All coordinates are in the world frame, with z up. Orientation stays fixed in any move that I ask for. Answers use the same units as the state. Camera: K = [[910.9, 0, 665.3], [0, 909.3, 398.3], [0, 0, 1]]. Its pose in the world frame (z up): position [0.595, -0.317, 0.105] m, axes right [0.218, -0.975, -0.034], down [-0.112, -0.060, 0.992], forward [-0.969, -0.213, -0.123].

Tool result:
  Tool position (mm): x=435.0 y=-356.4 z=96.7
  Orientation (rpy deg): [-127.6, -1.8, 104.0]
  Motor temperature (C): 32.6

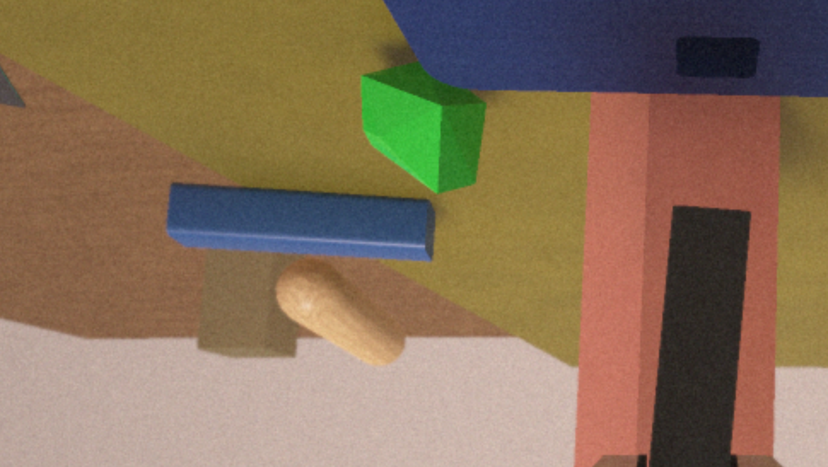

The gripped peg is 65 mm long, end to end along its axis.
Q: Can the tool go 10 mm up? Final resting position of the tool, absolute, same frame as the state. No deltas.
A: x=435.0 y=-356.4 z=106.7
